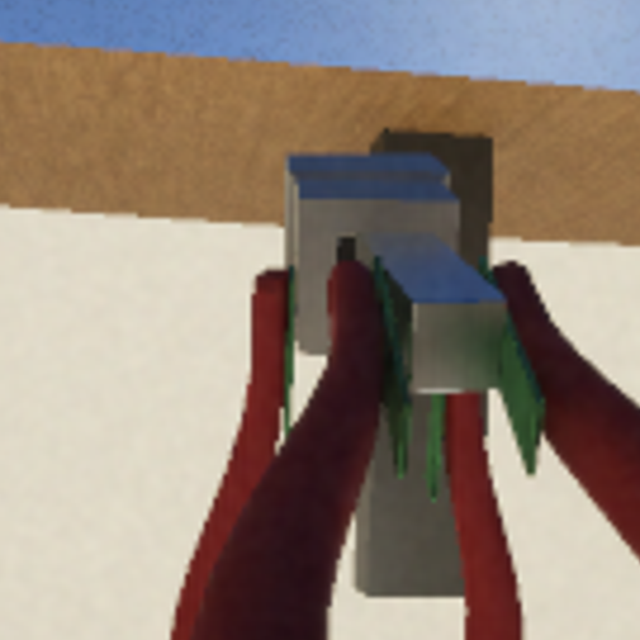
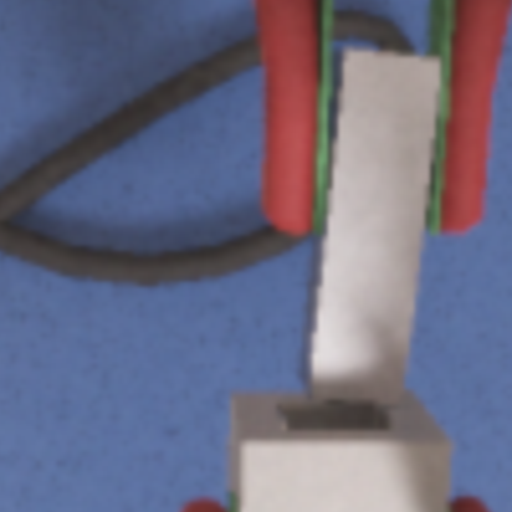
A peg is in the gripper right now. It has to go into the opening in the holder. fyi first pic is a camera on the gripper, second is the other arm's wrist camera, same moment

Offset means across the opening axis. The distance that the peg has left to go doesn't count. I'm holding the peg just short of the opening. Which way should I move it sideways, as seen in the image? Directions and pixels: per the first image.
Left.
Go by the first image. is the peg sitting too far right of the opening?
yes
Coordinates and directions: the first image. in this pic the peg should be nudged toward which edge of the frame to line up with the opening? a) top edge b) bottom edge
b
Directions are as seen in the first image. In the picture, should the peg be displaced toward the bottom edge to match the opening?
Yes
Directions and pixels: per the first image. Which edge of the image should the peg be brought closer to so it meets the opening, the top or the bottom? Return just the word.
bottom
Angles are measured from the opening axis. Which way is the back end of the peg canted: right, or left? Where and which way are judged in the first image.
It's canted right.
